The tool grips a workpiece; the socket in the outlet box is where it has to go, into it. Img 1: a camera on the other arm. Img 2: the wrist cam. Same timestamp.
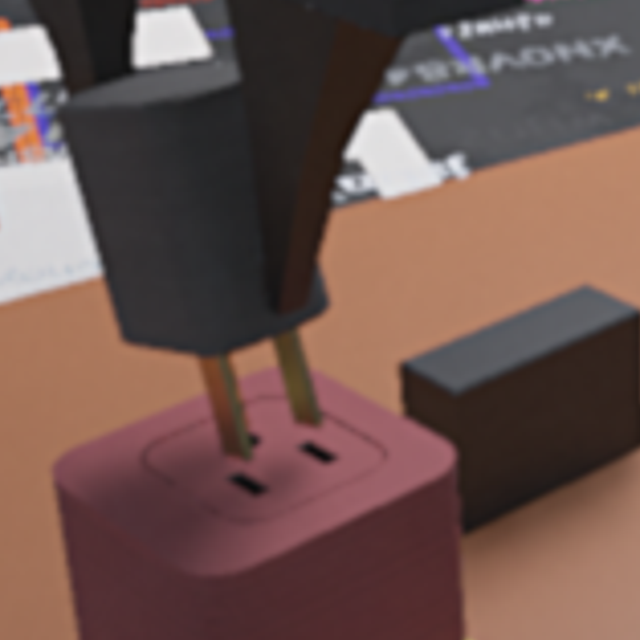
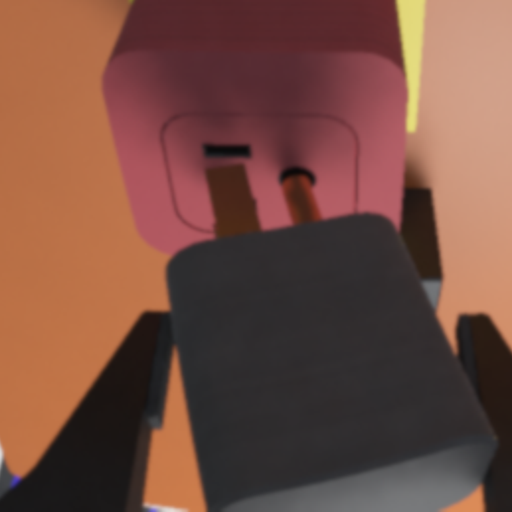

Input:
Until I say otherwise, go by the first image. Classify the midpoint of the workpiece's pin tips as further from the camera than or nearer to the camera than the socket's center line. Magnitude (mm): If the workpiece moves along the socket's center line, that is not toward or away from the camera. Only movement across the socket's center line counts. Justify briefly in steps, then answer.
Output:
The first image: tip at (257, 438), socket at (263, 455)
The second image: tip at (259, 190), socket at (261, 179)
Let g be the gap along the axis, d the offset away from the first image's camera, and s the offset to the right in the first image
s ≈ -0.6 mm
In the first image it looks 2.6 mm out along the axis: 0.87 g + 0.5 d = 2.6
In the second image it looks -0.2 mm across the axis (right is positive): 0.91 d - 0.41 s = -0.2
Solving: g = 3.3 mm, d = -0.5 mm
Answer: nearer, 0.5 mm

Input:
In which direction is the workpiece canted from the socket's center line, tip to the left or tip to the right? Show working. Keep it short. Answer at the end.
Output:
Tip at (257, 438)
50 mm back along its center line: (168, 119)
If it were straight, that would be at (223, 129)
The difference has a component of 54.6 px to the left
At about 7.1 px/mm, that's 54.6 / 7.1 = 7.7 mm
Its tail end leans asin(7.7 / 50) = 9° that way, so its tip points to the right
Answer: right

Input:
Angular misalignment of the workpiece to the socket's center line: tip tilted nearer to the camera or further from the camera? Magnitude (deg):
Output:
nearer, 13°

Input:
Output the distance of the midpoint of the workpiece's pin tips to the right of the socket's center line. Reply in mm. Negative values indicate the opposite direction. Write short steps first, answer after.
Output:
Tip at (257, 438), socket at (263, 455)
Gap along the axis ≈ 3.3 mm
Pushed straight in, it lands at (259, 457)
Its miss has a component of 4.2 px to the left
Scale that way ≈ 6.69 px/mm
Offset = 4.2 / 6.69 = 0.6 mm
Answer: -0.6
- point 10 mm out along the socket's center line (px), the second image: (256, 224)
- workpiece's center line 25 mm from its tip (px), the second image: (294, 312)
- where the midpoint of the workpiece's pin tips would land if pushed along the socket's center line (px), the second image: (260, 176)
